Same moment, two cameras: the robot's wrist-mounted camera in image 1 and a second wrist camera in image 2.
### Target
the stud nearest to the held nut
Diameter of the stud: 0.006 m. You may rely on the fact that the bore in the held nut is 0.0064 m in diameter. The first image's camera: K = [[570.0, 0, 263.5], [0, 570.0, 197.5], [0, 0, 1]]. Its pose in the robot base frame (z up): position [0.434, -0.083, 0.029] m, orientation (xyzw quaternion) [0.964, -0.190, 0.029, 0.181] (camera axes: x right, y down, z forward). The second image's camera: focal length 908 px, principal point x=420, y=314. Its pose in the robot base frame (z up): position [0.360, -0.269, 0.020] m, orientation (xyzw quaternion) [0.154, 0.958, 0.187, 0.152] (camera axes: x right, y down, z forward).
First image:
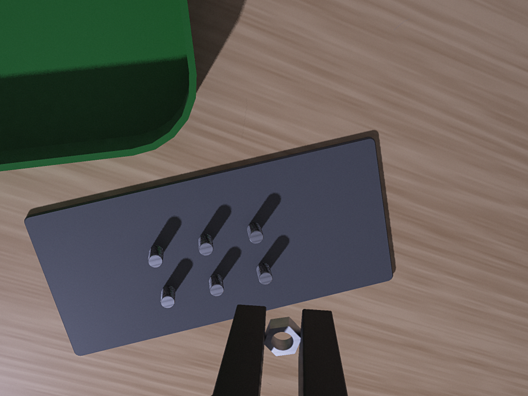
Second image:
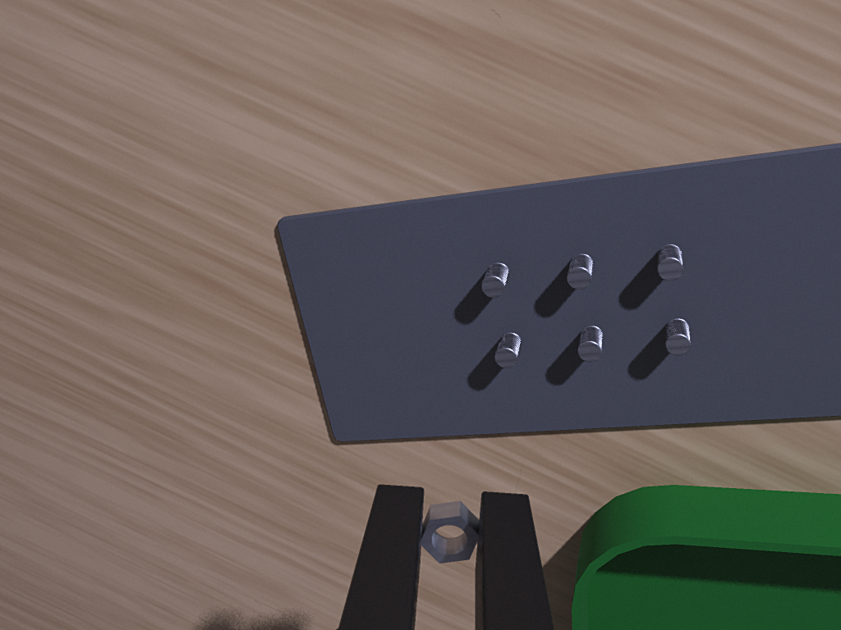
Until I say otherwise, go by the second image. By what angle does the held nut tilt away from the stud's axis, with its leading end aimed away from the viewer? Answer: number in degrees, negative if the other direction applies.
5
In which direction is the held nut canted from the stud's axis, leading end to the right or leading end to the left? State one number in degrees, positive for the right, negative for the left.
-9
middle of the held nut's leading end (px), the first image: x=282, y=330
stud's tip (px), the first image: x=256, y=237
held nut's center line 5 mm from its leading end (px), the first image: x=282, y=341
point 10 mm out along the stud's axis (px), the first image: x=259, y=247
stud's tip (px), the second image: x=505, y=358
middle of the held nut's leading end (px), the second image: x=450, y=523
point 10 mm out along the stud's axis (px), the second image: x=499, y=376
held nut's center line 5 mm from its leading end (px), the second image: x=449, y=539
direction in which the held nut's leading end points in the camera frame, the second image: [0.05, -0.38, 0.92]
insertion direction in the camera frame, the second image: [0.23, -0.40, 0.88]
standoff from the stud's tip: 68.7 mm
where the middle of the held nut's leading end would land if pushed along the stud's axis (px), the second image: x=505, y=358
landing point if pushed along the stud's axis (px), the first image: x=256, y=237
